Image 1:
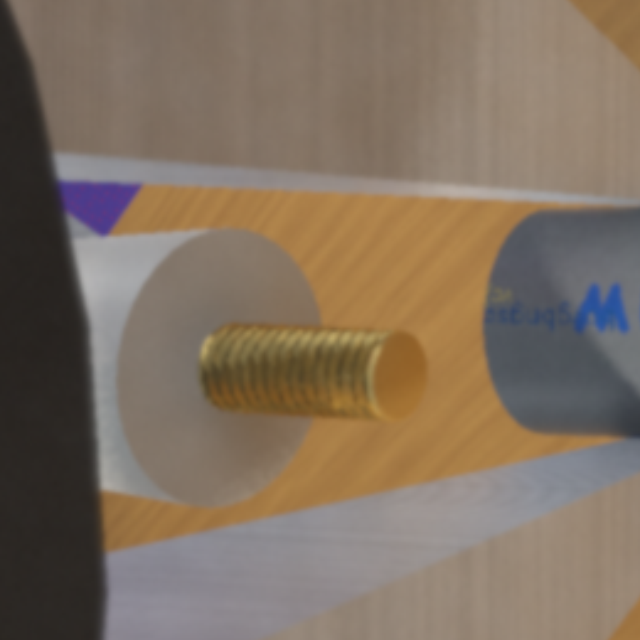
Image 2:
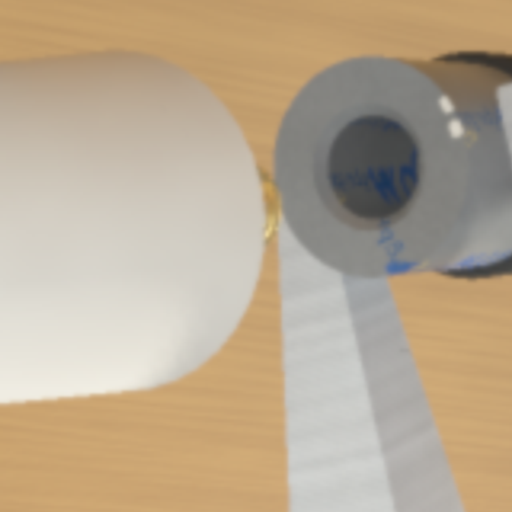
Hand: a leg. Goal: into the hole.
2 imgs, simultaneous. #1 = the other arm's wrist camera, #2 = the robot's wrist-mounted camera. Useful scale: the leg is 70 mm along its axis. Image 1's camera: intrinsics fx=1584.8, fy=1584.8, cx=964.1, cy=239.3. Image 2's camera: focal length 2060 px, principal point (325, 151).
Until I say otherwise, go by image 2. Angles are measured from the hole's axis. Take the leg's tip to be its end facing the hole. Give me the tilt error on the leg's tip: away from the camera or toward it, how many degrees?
Away from the camera, 2°
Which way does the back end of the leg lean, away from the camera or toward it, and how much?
Toward the camera, 2 degrees.
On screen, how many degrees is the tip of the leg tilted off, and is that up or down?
2°, up
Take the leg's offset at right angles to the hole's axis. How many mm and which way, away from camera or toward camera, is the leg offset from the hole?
5.2 mm away from the camera.
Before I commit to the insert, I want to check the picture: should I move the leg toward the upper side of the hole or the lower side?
Move it toward the upper side in the picture.
